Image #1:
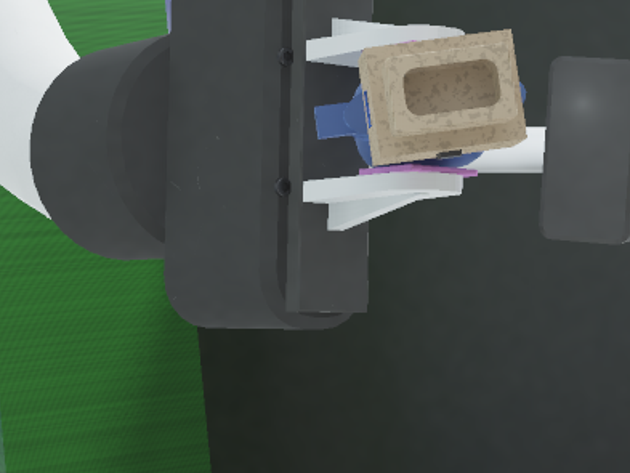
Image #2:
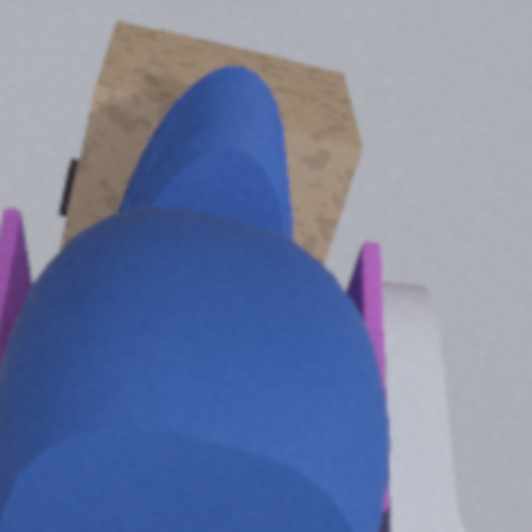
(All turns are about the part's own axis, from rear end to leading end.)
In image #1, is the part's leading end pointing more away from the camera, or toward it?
toward

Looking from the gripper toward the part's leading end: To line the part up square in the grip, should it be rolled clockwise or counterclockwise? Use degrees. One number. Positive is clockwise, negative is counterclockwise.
-9.2
